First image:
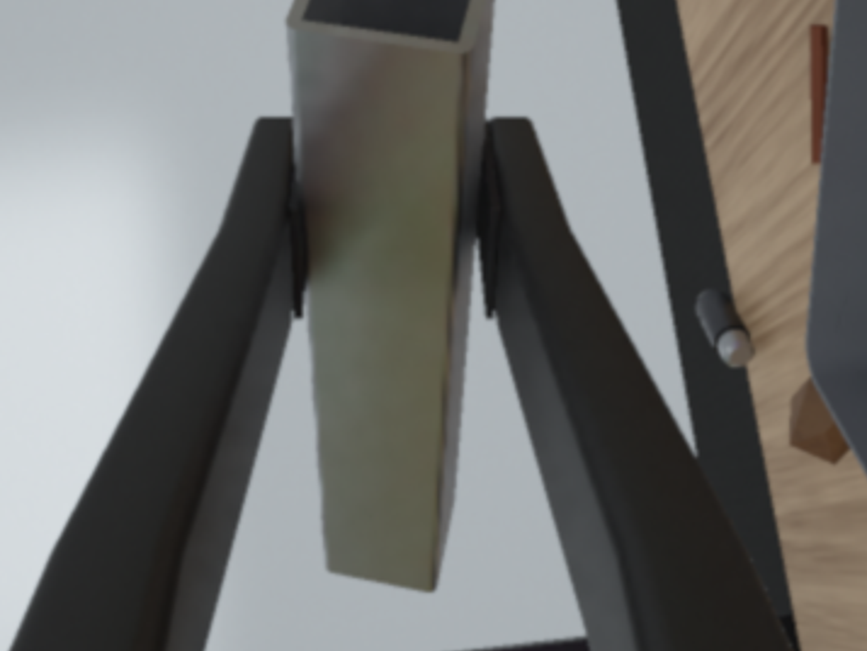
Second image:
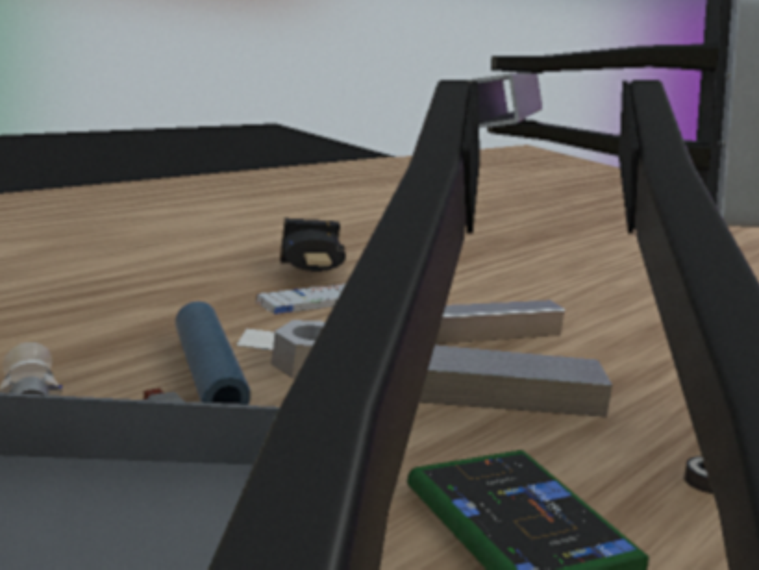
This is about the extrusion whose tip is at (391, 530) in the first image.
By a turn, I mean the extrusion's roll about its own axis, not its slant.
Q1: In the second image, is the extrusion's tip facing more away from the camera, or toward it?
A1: toward

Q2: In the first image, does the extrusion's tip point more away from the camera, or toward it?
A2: away

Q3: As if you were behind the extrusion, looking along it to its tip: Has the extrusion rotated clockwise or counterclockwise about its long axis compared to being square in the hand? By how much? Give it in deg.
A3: clockwise, 12.3°

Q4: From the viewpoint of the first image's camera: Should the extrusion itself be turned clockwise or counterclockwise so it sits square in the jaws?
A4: counterclockwise

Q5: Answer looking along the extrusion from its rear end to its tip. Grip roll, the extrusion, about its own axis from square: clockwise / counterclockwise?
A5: clockwise

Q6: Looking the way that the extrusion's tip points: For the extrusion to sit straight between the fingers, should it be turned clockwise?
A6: no
